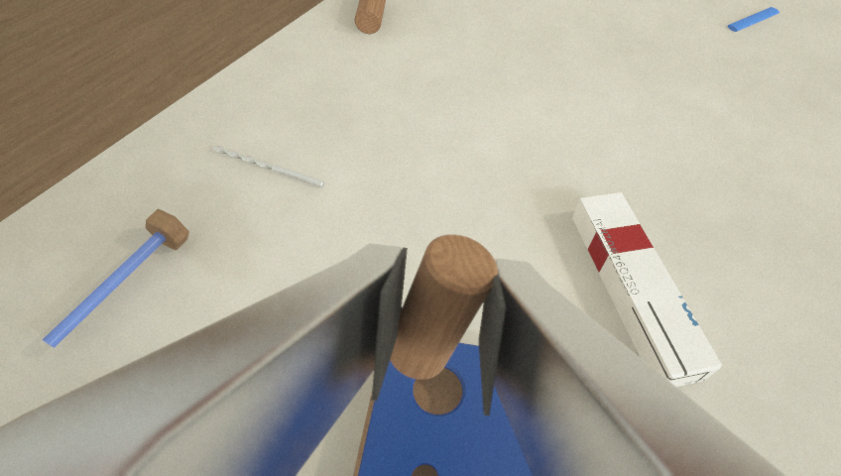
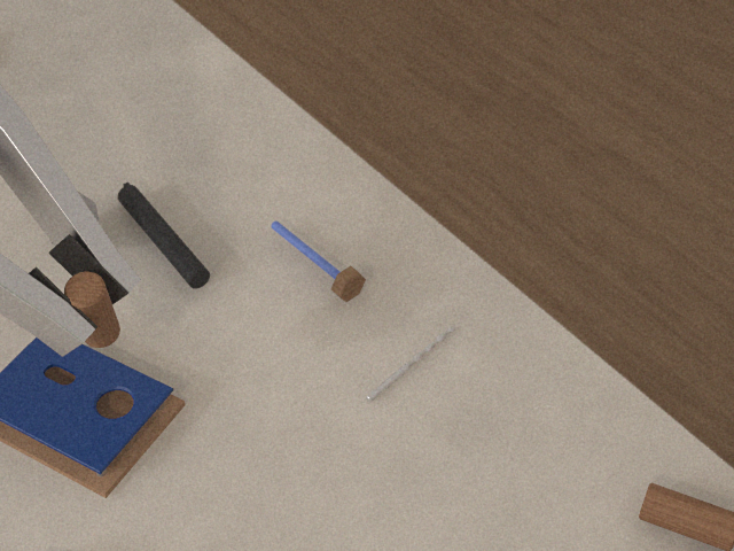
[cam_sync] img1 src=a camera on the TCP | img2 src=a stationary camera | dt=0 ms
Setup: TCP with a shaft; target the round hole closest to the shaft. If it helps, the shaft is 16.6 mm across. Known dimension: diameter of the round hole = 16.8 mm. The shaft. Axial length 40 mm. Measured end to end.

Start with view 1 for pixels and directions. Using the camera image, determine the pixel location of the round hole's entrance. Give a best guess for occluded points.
(437,388)

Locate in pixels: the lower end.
(416,352)

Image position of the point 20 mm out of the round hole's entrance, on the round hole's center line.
(441,364)

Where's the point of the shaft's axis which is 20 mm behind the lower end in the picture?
(437,311)

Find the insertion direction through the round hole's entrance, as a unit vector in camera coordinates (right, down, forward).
[-0.03, 0.60, 0.80]

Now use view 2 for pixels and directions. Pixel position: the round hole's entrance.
(114,402)

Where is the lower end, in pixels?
(101,331)

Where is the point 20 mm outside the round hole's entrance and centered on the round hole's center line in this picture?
(108,374)

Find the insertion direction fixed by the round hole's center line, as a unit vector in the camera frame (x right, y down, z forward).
[-0.01, 0.69, 0.72]

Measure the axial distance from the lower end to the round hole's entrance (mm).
38.5

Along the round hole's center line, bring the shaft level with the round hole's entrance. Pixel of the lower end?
(114,386)

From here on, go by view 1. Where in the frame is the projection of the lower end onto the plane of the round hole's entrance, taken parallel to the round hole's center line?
(414,401)

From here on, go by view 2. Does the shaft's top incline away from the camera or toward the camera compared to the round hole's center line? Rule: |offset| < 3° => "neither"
toward

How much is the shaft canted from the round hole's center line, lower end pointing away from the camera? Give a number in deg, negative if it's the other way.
14

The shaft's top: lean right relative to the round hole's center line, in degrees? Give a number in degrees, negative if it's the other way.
-4

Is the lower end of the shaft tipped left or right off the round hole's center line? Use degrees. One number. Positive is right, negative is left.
4

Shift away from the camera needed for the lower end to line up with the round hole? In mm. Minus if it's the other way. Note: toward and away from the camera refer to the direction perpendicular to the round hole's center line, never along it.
-8.9

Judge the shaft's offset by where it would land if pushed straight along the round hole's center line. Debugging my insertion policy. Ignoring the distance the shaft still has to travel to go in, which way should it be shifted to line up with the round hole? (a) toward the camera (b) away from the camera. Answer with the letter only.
a

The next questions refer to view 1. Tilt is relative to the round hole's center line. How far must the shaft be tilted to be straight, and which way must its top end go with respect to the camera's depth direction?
7 degrees, top end toward the camera

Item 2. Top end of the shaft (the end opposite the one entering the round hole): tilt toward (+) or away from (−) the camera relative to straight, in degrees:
-7°
